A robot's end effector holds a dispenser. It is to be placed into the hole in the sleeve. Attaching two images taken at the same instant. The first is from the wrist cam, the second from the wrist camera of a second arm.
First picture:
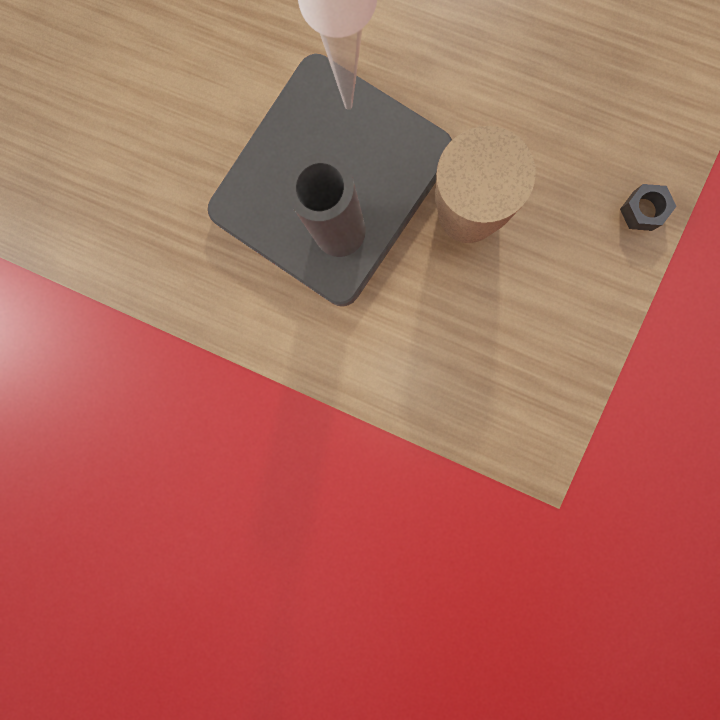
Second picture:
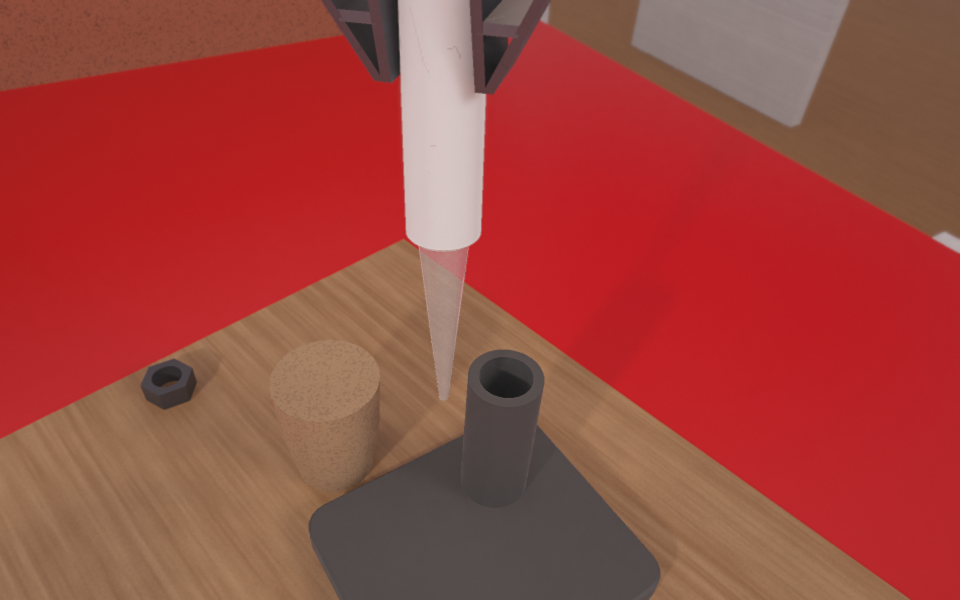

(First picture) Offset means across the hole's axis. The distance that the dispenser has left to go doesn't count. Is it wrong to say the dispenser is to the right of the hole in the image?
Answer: No
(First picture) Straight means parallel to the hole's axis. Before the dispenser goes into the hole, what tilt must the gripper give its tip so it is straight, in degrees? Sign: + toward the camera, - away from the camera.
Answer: +6°
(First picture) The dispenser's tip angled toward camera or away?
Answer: away
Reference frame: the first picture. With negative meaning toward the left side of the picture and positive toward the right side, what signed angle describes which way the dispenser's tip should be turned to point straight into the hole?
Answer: +2°
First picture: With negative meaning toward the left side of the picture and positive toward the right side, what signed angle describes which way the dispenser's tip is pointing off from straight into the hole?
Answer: -2°
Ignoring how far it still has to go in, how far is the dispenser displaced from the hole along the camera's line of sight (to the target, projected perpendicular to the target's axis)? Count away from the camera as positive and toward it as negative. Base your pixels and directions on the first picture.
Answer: +17.3 mm
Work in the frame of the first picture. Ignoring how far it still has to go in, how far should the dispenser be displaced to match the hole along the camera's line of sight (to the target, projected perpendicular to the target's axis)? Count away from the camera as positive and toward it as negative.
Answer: -17.3 mm
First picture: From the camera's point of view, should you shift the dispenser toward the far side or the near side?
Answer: The near side
